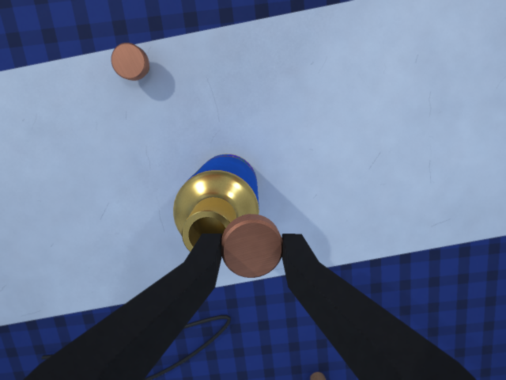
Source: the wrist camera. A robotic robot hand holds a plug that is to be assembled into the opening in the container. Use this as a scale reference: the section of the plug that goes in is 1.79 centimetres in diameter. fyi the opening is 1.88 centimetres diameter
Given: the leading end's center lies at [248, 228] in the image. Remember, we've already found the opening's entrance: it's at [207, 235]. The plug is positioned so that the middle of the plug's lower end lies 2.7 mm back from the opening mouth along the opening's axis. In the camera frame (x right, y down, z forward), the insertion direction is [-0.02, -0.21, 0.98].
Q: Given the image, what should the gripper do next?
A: Tilt the plug's tail end 5 deg to the left, pivoting on its leading end. Shift the plug 18.4 mm to the left and 8.4 mm away from the viewer. Then guide it straight in.

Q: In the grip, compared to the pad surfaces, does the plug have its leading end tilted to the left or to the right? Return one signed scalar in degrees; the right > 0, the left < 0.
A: -5
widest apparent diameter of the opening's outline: 39 px
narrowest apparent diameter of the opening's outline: 36 px
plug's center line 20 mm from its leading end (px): [252, 246]
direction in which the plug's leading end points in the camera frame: [-0.10, -0.21, 0.97]
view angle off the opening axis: 24 deg
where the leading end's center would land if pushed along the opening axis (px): [248, 226]
